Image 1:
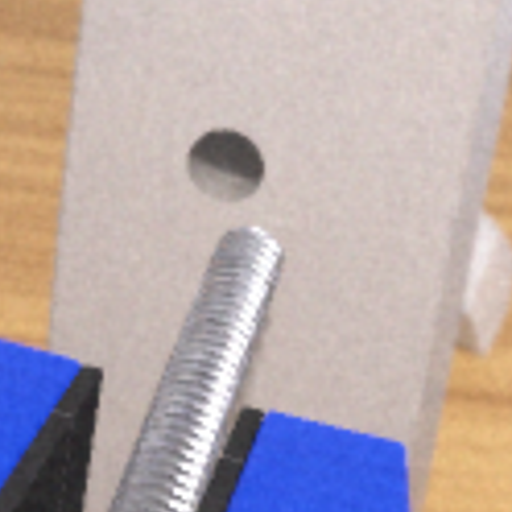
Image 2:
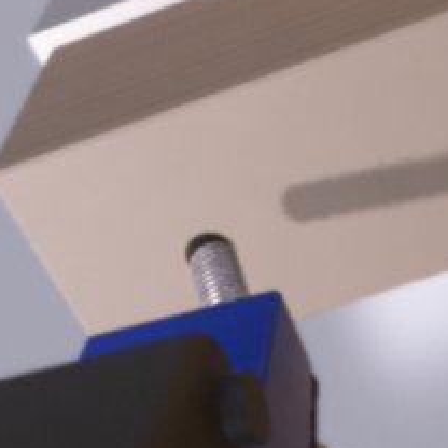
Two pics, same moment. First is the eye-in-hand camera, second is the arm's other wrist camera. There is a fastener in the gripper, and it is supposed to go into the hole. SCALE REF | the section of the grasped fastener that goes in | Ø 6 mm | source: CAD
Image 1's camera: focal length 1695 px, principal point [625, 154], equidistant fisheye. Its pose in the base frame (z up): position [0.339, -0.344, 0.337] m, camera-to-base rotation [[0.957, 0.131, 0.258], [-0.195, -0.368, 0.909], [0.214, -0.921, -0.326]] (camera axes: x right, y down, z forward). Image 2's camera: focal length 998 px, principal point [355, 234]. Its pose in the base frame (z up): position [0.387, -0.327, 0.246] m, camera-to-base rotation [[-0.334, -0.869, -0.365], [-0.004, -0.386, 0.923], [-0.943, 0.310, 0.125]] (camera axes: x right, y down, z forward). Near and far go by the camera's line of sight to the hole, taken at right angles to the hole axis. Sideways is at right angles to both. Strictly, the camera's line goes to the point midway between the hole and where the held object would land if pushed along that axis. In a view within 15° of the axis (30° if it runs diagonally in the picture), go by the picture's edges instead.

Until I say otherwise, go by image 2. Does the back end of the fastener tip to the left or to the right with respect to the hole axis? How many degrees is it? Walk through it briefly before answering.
Leading end at [214, 262]
10 mm back along its center line: [226, 306]
If it were straight, that would be at [209, 311]
The difference has a component of 16.6 px to the right
At about 8.94 px/mm, that's 16.6 / 8.94 = 1.9 mm
Its back end leans asin(1.9 / 10) = 11° that way, so its leading end points to the left
Final answer: Right, 11 degrees
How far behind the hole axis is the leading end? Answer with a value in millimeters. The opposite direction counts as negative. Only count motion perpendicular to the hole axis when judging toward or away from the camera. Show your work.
Image 2: leading end at [214, 262], hole at [211, 254]
Image 1: leading end at [251, 253], hole at [225, 166]
Let g be the gap along the axis, d the offset away from image 2's camera, and s the offset to the right in image 2
s ≈ 0.5 mm
In image 2 it looks 1.0 mm out along the axis: 0.55 g + 0.83 d = 1.0
In image 1 it looks 5.4 mm across the axis (right is positive): -0.99 d - 0.15 s = 5.4
Solving: g = 10.2 mm, d = -5.5 mm
Final answer: -5.5
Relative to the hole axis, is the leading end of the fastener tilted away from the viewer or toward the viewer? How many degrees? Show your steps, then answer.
Leading end at [214, 262]
10 mm back along its center line: [226, 306]
If it were straight, that would be at [209, 311]
The difference has a component of 5.7 px toward the viewer
At about 7.15 px/mm, that's 5.7 / 7.15 = 0.8 mm
Its back end leans asin(0.8 / 10) = 5° that way, so its leading end points away from the viewer
Final answer: Away, 5 degrees
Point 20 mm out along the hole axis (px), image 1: [175, 256]
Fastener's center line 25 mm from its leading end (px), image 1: [176, 452]
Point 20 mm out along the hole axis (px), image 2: [200, 349]
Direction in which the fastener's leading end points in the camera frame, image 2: [-0.26, -0.47, 0.84]
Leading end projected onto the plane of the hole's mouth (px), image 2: [218, 219]
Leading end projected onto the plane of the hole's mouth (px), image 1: [271, 208]
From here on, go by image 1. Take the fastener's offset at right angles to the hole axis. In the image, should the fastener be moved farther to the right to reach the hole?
No
